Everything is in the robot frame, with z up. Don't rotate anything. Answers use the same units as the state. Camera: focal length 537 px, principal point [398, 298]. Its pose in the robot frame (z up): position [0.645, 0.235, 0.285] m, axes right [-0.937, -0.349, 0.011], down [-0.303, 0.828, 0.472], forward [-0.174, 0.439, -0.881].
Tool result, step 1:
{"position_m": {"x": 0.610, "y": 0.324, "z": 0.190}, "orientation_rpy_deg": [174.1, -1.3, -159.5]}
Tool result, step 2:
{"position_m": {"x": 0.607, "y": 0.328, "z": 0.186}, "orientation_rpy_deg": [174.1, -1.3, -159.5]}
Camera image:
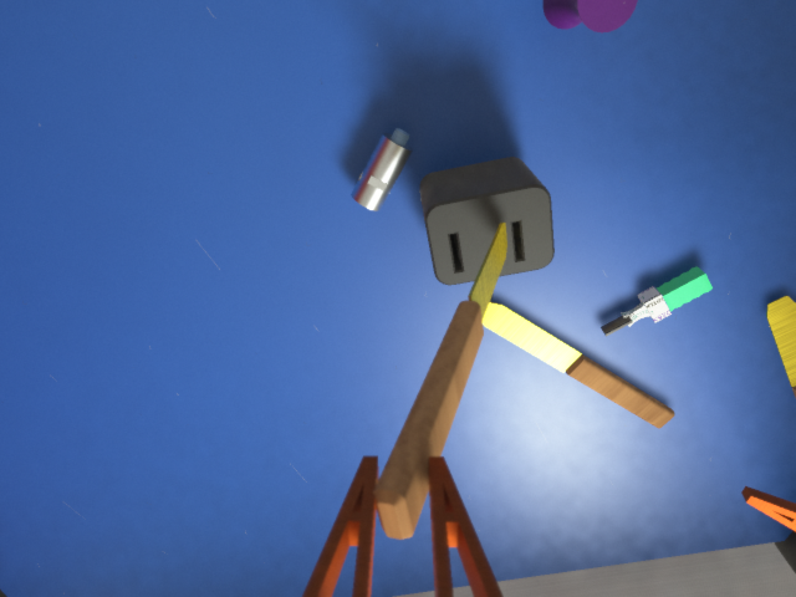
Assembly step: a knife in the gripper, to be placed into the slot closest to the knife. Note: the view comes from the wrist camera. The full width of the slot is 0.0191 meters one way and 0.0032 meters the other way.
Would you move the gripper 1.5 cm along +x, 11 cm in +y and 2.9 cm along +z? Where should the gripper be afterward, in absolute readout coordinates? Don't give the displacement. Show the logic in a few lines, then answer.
Now at {"x": 0.607, "y": 0.328, "z": 0.186}
Move by {"x": 0.015, "y": 0.110, "z": 0.029}
x: 0.607 + 0.015 = 0.622
y: 0.328 + 0.110 = 0.438
z: 0.186 + 0.029 = 0.215
Answer: {"x": 0.622, "y": 0.438, "z": 0.215}
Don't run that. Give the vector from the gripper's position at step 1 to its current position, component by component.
{"x": -0.003, "y": 0.004, "z": -0.004}
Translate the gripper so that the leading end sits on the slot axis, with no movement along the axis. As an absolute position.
{"x": 0.599, "y": 0.330, "z": 0.186}
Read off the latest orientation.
[174.1, -1.3, -159.5]
